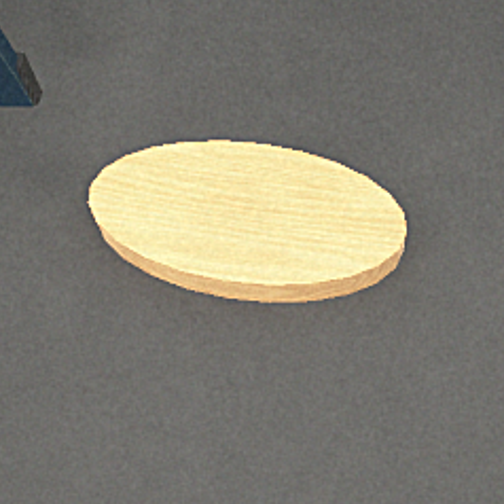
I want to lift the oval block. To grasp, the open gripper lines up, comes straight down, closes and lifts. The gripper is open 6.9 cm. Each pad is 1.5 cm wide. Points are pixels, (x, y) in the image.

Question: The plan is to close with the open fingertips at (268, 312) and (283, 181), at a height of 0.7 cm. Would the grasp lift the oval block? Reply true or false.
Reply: false
